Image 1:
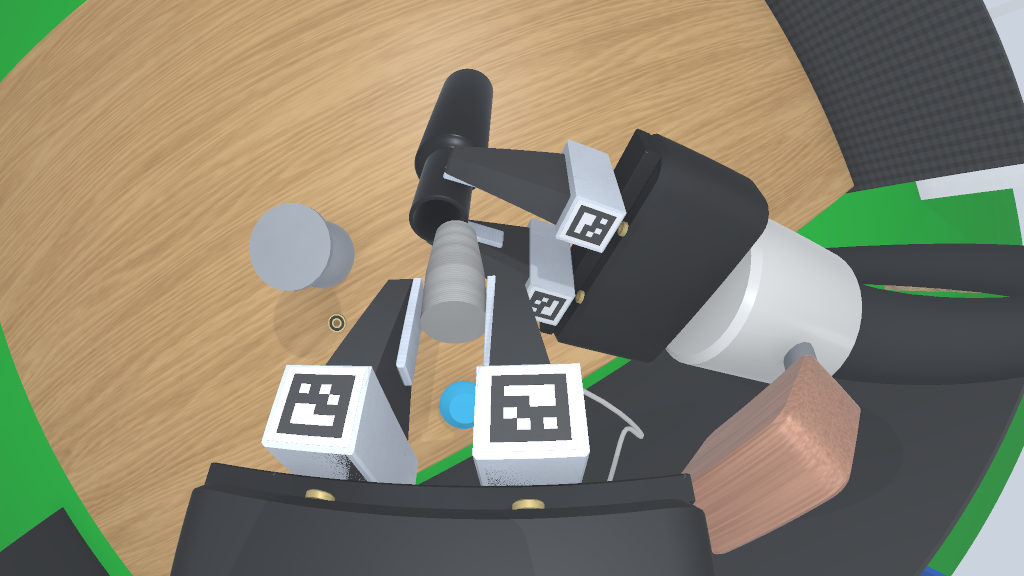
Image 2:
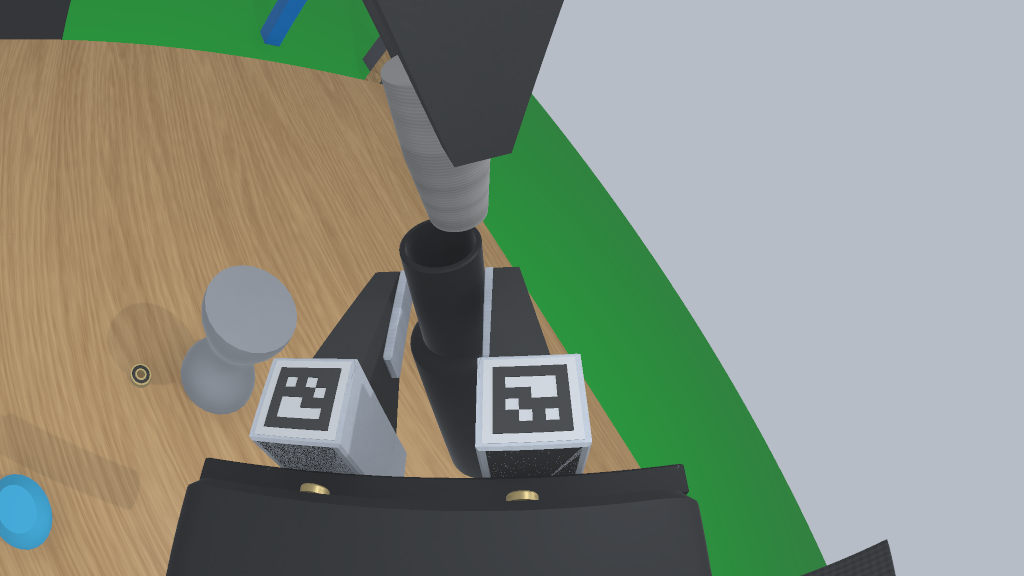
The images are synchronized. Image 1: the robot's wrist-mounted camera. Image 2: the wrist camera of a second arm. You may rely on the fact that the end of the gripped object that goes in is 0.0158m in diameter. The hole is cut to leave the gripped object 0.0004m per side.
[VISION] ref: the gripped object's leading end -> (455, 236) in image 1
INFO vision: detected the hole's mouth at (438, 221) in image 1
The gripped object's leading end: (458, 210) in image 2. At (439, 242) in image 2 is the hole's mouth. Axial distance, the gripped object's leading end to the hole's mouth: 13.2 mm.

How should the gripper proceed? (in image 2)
Swing the gripped object's back end 3° right and 5° farther from the camera, pivoting on its leading end. Move the gripped object 4.9 mm left and 6.6 mm farther from the camera. Then guide it straight in.
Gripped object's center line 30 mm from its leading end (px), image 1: (454, 315)
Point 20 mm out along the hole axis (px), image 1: (429, 261)
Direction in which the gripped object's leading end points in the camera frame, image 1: [-0.08, -0.73, 0.68]
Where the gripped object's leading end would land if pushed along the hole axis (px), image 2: (464, 258)
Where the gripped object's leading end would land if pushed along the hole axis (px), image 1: (459, 210)

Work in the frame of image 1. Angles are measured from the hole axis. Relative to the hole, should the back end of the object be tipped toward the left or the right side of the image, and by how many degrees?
Toward the left side, 5 degrees

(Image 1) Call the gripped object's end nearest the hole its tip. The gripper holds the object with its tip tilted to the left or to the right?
The tip is tilted to the left.
